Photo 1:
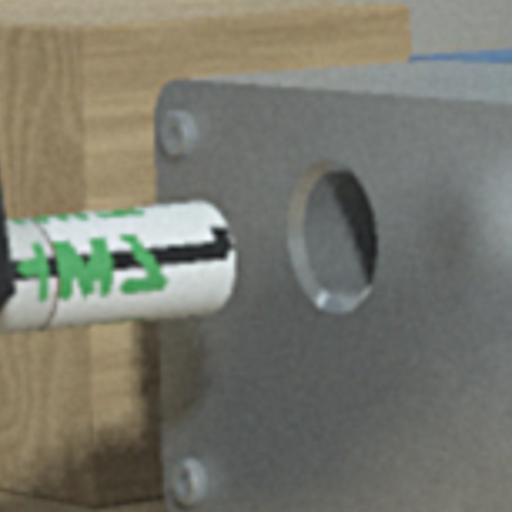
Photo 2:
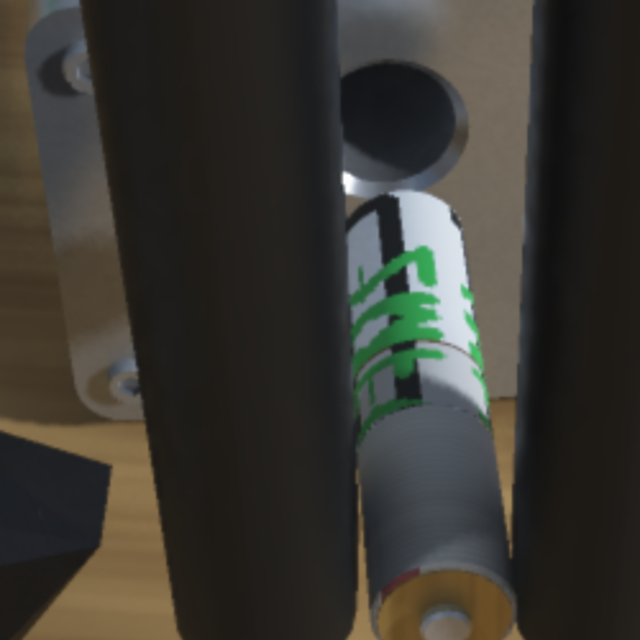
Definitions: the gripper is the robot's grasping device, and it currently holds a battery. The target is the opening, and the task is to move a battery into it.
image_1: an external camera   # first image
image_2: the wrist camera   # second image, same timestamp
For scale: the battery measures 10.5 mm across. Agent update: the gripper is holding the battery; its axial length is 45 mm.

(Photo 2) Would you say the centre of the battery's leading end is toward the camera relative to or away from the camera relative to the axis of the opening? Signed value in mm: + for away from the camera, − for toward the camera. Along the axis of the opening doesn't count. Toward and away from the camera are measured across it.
0.8
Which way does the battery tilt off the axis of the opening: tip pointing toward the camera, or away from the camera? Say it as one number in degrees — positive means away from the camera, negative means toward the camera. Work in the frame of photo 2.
0.0
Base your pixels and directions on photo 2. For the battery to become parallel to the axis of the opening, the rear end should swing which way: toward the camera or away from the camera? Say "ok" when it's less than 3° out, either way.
ok
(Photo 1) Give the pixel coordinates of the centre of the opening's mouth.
[332, 236]
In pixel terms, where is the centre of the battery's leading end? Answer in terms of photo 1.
[206, 257]
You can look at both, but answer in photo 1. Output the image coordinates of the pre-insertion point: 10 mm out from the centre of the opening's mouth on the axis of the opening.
[246, 244]
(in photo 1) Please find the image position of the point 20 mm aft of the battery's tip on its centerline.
[25, 275]
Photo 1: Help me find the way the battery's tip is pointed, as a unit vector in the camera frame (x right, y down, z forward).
[0.84, -0.07, 0.53]
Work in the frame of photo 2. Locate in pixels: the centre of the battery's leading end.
[401, 238]
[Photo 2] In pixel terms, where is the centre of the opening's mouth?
[385, 131]
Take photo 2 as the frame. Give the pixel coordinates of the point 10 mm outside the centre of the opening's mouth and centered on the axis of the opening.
[394, 197]
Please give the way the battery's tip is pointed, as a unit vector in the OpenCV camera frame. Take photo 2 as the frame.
[-0.08, -0.69, 0.72]
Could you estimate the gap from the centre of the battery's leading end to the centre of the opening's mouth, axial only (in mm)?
14.7 mm
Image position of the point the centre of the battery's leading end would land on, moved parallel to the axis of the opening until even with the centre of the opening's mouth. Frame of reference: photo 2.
[388, 138]
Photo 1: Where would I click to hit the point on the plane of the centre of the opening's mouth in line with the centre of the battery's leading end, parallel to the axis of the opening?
[333, 244]
